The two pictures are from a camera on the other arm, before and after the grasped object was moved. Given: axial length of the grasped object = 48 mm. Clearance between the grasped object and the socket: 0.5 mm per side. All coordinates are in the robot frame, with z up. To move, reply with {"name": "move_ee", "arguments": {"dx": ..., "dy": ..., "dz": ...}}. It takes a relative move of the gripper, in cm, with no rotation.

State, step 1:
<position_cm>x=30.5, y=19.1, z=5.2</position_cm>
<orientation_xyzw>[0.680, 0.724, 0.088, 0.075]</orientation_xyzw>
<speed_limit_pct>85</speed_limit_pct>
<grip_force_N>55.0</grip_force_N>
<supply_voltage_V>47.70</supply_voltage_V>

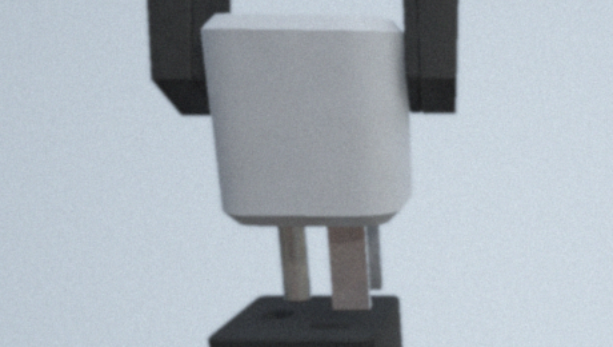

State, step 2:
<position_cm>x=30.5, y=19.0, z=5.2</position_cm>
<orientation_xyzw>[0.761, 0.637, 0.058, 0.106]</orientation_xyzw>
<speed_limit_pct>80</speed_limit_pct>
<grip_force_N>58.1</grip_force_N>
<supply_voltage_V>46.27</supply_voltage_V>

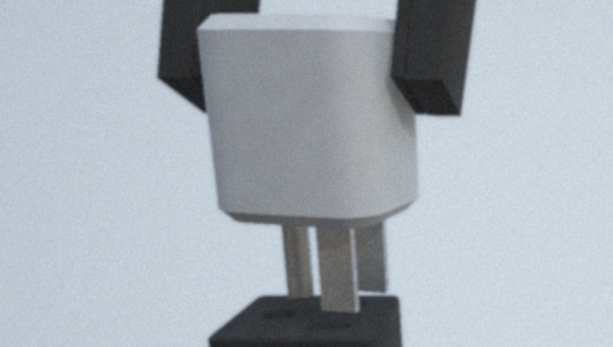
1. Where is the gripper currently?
x=30.5, y=19.0, z=5.2
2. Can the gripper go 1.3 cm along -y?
{"name": "move_ee", "arguments": {"dx": 0.0, "dy": -1.3, "dz": 0.0}}
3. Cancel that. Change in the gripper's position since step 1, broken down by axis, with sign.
x=0.0, y=-0.1, z=0.0
